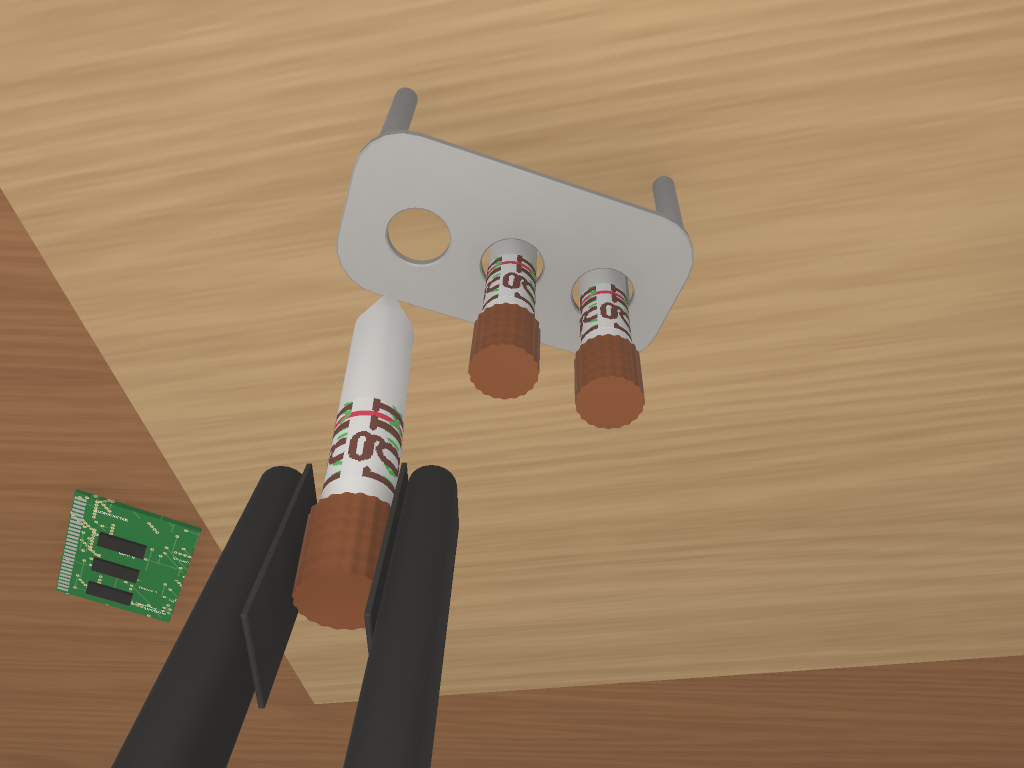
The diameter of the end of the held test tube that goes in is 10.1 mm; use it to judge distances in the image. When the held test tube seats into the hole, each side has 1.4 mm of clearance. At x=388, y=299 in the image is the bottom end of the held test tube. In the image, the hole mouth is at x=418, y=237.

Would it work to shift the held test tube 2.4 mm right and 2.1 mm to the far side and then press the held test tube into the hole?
Not yet. Swing the held test tube's back end 4° left, pivoting on its tip. Then make that move, and slide it straight in.
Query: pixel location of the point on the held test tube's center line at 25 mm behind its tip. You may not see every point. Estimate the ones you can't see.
x=374, y=394
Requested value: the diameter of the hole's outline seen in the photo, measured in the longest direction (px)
64
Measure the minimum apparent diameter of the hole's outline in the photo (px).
55
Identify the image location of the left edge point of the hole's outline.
x=387, y=229
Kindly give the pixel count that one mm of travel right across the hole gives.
4.9
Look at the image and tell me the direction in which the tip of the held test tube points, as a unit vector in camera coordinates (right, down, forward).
[-0.01, -0.68, 0.74]
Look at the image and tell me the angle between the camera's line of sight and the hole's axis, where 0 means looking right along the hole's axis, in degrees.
31
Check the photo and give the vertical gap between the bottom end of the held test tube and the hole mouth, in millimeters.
27.1
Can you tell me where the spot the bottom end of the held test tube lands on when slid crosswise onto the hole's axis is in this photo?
x=399, y=312
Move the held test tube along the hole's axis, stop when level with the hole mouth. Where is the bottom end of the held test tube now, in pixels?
x=409, y=226
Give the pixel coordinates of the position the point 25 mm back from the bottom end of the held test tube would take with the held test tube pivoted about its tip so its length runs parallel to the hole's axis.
x=364, y=388
